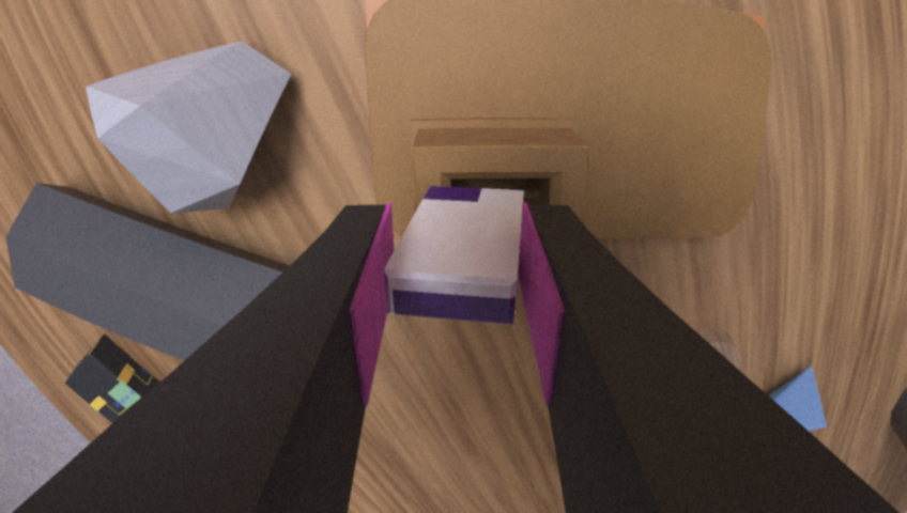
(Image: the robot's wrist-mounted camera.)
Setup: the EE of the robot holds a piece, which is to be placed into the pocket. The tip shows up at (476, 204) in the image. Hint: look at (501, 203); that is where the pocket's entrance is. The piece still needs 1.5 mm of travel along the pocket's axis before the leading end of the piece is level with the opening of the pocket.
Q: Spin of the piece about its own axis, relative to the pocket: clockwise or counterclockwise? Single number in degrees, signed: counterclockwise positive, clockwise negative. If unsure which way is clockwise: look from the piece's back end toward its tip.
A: -1
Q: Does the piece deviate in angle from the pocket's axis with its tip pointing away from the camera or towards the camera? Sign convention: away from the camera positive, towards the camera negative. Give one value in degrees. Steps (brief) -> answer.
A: Tip at (476, 204)
30 mm back along its center line: (455, 276)
If it were straight, that would be at (483, 272)
The difference has a component of 0.9 px away from the camera
At about 5.71 px/mm, that's 0.9 / 5.71 = 0.2 mm
Its back end leans asin(0.2 / 30) = 0° that way
So: 0
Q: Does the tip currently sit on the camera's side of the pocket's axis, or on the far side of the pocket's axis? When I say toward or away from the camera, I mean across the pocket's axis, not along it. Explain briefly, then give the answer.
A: Tip at (476, 204), pocket at (501, 203)
Gap along the axis ≈ 1.5 mm
Pushed straight in, it lands at (476, 201)
Its miss has a component of 5.8 px towards the camera
Scale that way ≈ 4.44 px/mm
Offset = 5.8 / 4.44 = 1.3 mm
So: camera's side
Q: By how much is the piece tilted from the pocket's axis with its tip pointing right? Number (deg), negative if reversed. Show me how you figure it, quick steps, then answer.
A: Tip at (476, 204)
30 mm back along its center line: (455, 276)
If it were straight, that would be at (483, 272)
The difference has a component of 28.6 px left
At about 6.46 px/mm, that's 28.6 / 6.46 = 4.4 mm
Its back end leans asin(4.4 / 30) = 8° that way, so its tip points right
So: 8
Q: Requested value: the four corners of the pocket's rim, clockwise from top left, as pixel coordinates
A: (450, 181), (552, 180), (549, 224), (451, 226)
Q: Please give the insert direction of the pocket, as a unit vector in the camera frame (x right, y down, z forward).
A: [0.01, -0.44, 0.90]
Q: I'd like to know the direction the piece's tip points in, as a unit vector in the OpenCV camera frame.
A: [0.15, -0.47, 0.87]
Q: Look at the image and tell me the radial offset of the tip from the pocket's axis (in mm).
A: 5.3 mm
